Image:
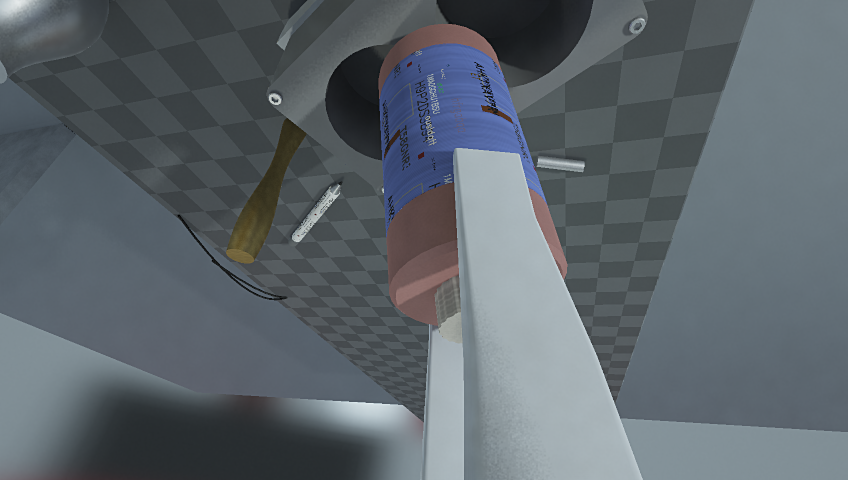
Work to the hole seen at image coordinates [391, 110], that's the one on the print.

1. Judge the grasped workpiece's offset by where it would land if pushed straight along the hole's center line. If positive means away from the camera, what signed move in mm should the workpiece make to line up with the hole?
+18.6 mm
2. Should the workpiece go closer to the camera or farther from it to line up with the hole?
Farther
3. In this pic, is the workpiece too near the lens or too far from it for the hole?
Too near
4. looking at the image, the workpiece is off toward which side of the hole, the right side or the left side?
the right side
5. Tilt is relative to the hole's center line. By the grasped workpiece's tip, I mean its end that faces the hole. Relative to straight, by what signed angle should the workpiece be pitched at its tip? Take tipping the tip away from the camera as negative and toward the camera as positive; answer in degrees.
-5°
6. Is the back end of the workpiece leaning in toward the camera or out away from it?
away
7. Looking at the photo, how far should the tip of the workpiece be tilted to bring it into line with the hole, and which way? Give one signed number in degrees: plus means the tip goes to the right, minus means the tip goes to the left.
5°
